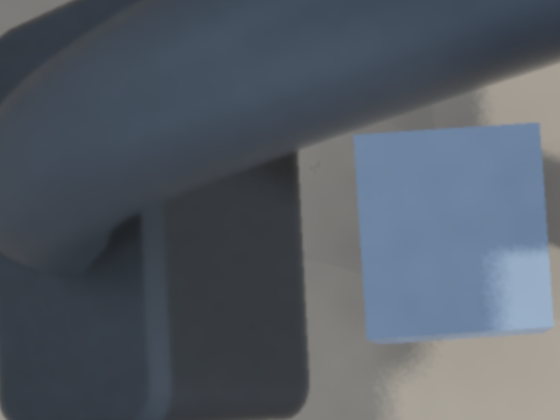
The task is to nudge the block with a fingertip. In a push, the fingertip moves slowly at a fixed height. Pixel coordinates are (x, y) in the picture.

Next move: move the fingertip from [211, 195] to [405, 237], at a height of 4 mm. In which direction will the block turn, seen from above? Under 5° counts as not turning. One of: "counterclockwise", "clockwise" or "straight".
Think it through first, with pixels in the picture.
In the picture, it goes mostly right.
The center of mass is at [454, 240]. Projected to the push's height, it's at [454, 246].
The push's line passes through the center of mass.
Pushing right, through the center of mass, slides it with almost no turn.
Answer: straight
